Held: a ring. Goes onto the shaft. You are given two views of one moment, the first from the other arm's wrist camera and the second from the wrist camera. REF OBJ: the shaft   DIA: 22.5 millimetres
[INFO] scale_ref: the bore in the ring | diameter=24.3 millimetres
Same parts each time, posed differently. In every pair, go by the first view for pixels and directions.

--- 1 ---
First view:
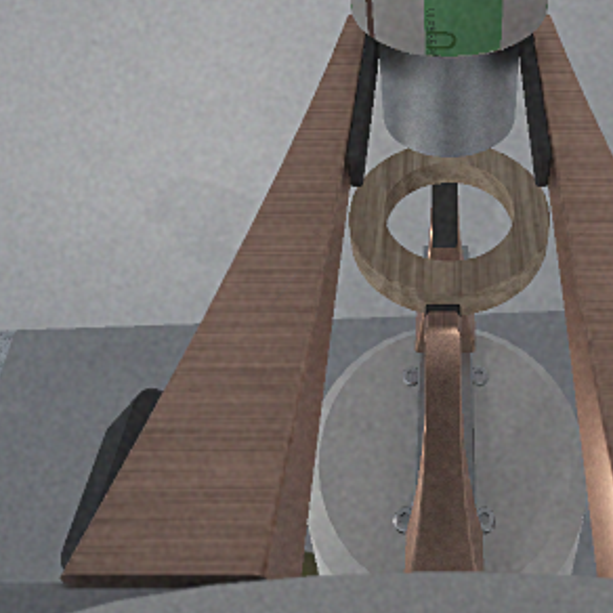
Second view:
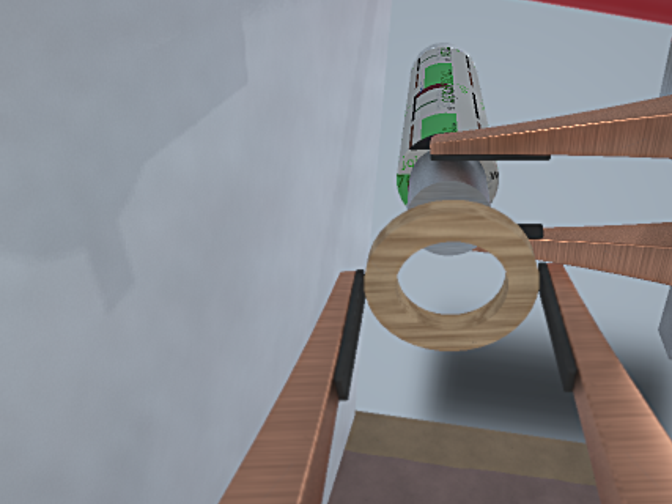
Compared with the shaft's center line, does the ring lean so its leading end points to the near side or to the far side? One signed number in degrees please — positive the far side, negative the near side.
0

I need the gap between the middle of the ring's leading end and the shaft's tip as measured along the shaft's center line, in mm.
23.1 mm

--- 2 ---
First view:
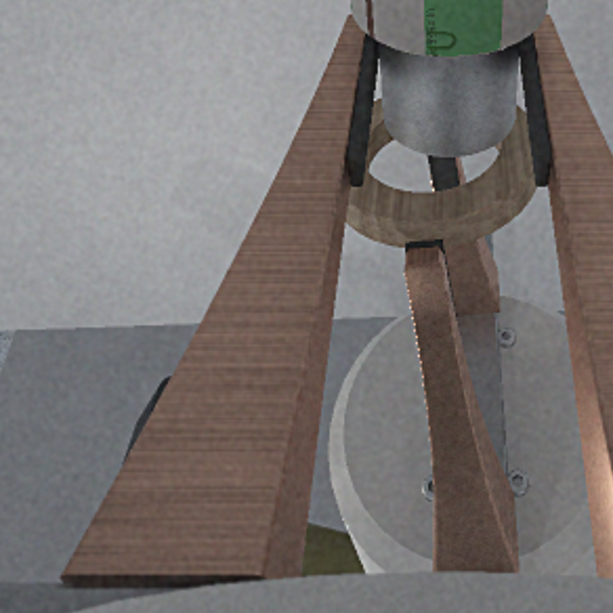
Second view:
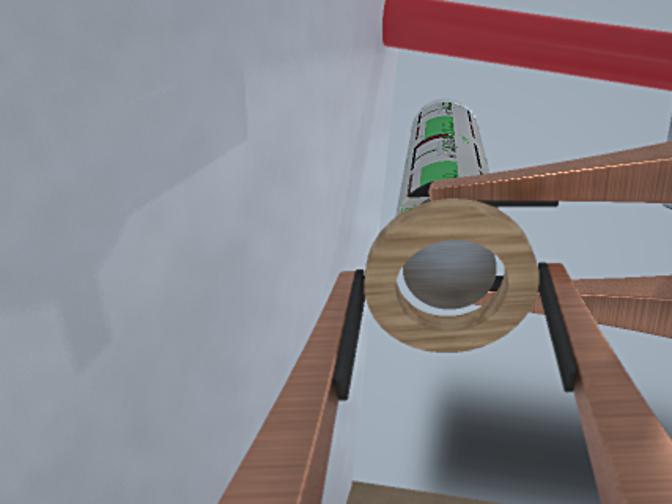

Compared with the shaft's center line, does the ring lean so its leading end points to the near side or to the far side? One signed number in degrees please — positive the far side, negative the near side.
3

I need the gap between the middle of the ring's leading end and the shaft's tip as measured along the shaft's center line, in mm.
7.1 mm
